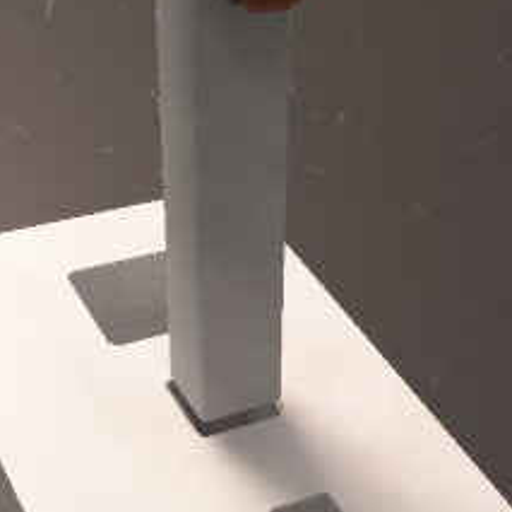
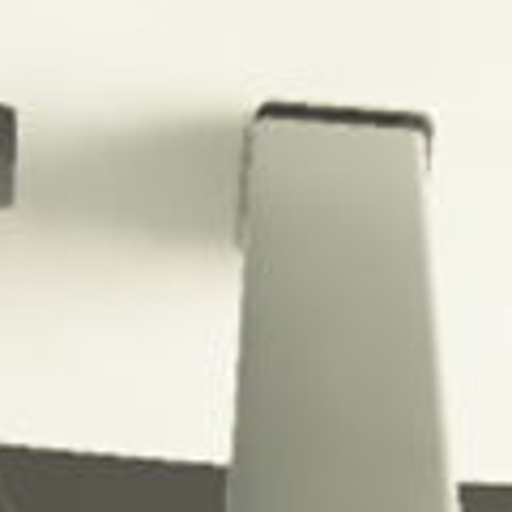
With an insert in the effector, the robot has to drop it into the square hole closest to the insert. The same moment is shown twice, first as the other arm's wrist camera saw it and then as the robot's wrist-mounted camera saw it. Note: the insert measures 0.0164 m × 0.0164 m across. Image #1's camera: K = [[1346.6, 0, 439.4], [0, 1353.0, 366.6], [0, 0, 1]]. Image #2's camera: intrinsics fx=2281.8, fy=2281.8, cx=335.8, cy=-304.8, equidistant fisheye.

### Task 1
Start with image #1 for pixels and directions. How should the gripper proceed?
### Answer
It's lined up and straight, so push it straight in.
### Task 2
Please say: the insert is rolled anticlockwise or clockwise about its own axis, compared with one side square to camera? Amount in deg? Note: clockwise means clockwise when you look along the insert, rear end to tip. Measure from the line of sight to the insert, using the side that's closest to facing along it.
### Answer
24° anticlockwise
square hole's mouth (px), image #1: [225, 397]
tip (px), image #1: [225, 385]
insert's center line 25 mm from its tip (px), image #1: [224, 277]
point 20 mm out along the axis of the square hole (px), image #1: [224, 312]
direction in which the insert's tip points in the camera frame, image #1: [-0.09, 0.78, 0.61]
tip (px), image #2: [332, 199]
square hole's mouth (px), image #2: [333, 186]
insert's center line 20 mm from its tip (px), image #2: [333, 301]
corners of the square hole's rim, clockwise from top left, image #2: [255, 103], [427, 116], [409, 266], [242, 253]
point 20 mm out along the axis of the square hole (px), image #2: [334, 285]
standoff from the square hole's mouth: 3 mm
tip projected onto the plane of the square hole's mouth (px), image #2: [332, 186]
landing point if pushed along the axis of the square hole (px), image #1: [225, 397]
